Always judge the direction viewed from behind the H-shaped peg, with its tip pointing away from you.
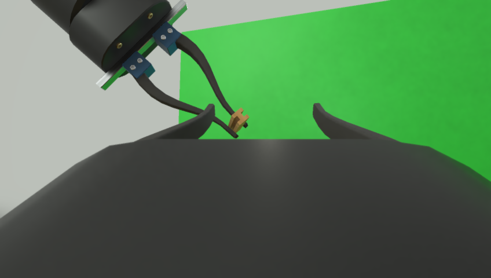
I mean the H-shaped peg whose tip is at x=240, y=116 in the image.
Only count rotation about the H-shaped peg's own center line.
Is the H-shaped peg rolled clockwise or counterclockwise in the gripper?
counterclockwise
